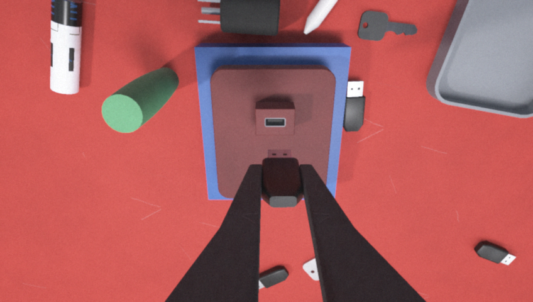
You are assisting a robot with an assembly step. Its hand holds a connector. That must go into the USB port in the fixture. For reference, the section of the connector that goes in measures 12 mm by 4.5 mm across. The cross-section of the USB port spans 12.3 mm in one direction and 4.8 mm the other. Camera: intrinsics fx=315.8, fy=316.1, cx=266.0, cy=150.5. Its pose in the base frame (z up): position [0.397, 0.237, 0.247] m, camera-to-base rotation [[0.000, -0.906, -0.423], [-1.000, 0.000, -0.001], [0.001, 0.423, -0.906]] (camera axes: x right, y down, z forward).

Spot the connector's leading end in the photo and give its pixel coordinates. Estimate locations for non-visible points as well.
[279, 153]
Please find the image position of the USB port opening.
[275, 122]
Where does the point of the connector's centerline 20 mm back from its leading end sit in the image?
[280, 174]
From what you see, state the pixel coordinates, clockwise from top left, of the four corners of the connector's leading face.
[267, 149], [291, 149], [290, 156], [267, 156]
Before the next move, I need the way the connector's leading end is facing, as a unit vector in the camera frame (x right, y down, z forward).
[0.00, -0.47, 0.88]
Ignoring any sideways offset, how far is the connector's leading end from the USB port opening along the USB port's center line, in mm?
47.3 mm
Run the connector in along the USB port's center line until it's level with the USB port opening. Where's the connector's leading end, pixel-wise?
[276, 121]
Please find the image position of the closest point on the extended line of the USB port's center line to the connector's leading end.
[277, 154]
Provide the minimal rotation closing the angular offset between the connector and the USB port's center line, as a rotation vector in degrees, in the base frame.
[0, 3, 0]
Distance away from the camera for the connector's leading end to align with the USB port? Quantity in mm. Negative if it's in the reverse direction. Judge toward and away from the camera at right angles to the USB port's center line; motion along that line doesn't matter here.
0.5
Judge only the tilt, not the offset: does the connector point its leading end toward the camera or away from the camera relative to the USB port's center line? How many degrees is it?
3° toward
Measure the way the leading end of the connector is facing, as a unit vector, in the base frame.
[0.05, 0.00, -1.00]
